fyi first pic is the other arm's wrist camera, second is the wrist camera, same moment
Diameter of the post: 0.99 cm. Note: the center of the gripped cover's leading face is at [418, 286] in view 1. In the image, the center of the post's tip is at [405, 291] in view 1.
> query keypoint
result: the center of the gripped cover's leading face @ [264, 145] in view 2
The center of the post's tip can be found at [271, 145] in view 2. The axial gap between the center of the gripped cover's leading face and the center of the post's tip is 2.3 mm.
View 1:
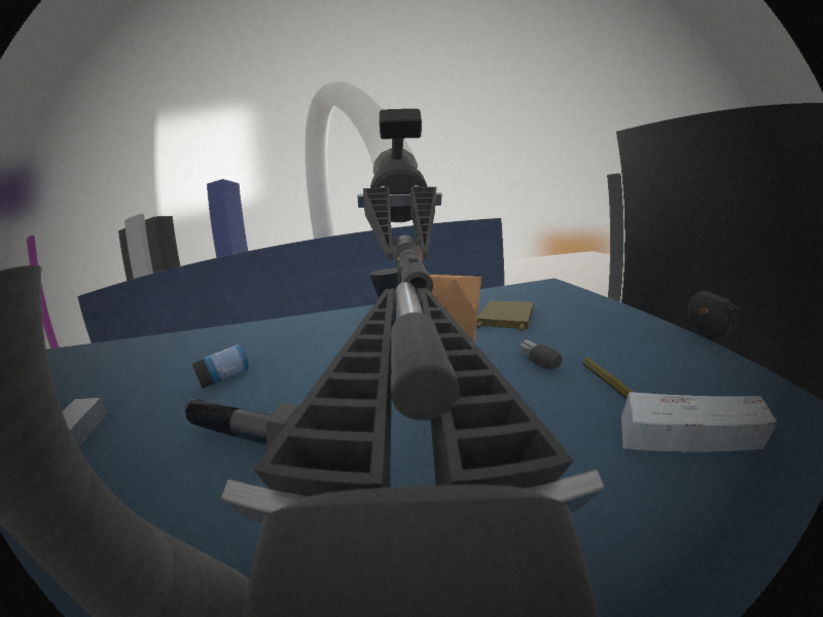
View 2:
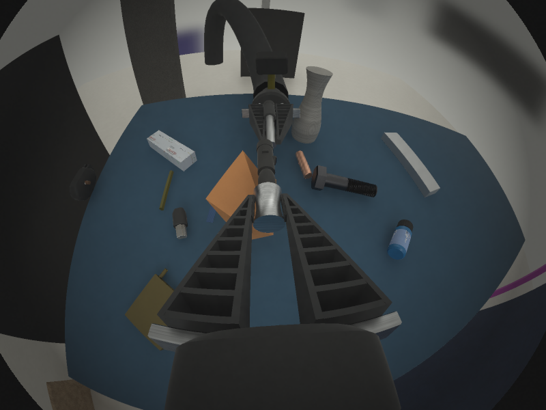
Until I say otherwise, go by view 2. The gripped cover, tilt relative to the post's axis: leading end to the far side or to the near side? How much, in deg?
6° to the far side
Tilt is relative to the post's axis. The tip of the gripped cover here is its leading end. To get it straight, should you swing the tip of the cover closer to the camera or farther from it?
closer
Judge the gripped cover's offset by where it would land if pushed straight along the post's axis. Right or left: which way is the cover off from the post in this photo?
It's off to the left.
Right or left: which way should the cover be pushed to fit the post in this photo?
It should be pushed to the right.
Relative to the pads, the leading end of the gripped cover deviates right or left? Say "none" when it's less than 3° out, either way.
none
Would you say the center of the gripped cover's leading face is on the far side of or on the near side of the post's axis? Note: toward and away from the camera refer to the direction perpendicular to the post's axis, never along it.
near side
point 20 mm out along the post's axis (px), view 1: [403, 282]
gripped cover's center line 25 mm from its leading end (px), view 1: [413, 272]
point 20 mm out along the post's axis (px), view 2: [272, 159]
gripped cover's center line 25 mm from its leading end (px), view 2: [265, 161]
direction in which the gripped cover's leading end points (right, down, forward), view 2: [-0.04, -0.75, 0.66]
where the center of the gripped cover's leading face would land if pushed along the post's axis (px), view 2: [264, 144]
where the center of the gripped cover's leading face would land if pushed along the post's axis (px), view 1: [418, 287]
